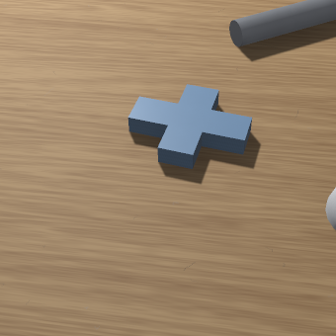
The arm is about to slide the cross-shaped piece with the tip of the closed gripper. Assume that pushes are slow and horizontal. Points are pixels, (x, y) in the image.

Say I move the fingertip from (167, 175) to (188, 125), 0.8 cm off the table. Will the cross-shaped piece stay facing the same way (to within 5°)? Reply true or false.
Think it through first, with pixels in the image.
In the image, it goes mostly up.
The center of mass is at (189, 124).
The push's line passes through the center of mass.
Pushing up, through the center of mass, slides it with almost no turn.
Answer: true
